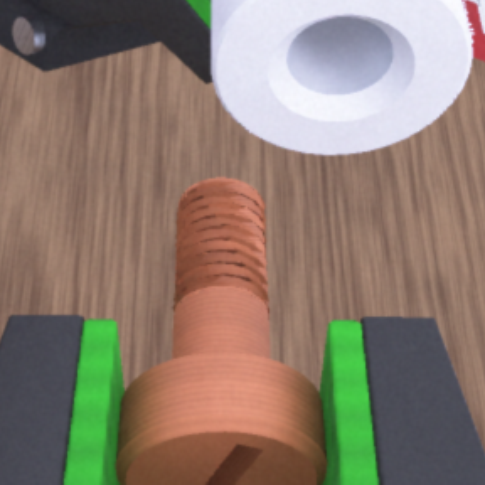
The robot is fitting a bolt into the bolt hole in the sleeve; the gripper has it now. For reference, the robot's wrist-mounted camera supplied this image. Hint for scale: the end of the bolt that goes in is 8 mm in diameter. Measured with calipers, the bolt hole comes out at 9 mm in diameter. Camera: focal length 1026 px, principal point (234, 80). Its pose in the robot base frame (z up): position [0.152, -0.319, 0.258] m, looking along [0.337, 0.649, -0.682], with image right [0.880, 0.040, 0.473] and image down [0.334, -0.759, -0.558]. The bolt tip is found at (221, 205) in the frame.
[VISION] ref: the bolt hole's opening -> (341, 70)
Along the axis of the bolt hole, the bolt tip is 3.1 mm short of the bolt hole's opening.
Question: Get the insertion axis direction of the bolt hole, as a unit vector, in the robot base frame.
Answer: [0.00, 0.99, -0.11]
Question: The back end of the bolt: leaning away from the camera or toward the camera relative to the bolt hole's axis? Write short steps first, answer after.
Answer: If it were straight, the bolt would be seen about 51° from end-on
It's seen about 48° from end-on
Its back end leans 51 - 48 = 3° toward the camera, so its leading end points away from the camera
Final answer: Toward
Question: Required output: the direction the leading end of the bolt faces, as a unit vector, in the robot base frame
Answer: [0.03, 0.99, -0.15]
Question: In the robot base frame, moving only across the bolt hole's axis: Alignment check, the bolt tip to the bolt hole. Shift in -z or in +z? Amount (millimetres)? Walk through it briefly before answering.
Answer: Move right ≈ 11.1 mm, along [0.85, 0.06, 0.53]
Move away from the camera ≈ -13.0 mm, along [0.53, -0.09, -0.84]
z: 11.1 × 0.53 + -13.0 × -0.84 = 16.8 mm
Final answer: +z, 16.8 mm
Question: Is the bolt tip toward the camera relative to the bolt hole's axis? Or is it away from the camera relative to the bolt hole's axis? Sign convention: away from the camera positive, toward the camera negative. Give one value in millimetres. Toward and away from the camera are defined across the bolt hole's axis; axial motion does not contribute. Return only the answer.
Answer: 13.0
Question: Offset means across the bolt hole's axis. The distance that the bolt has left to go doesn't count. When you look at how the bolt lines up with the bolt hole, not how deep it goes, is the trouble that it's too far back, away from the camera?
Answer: Yes
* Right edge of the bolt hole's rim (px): (395, 67)
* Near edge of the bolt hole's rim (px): (341, 30)
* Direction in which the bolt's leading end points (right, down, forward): [-0.01, -0.66, 0.75]
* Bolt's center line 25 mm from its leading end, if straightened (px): (221, 474)
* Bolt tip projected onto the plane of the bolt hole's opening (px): (220, 179)
